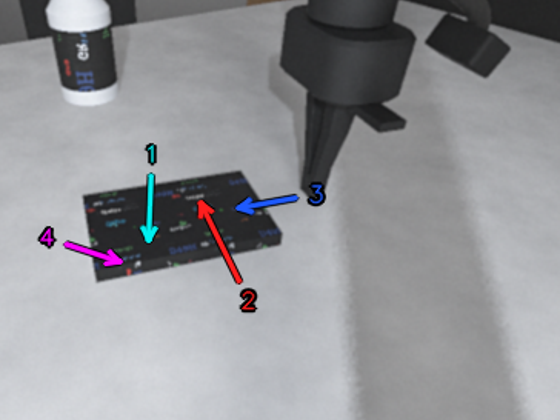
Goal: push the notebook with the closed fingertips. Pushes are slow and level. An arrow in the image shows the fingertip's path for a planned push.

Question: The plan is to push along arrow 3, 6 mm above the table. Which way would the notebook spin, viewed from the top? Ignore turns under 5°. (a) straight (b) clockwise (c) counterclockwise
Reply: a
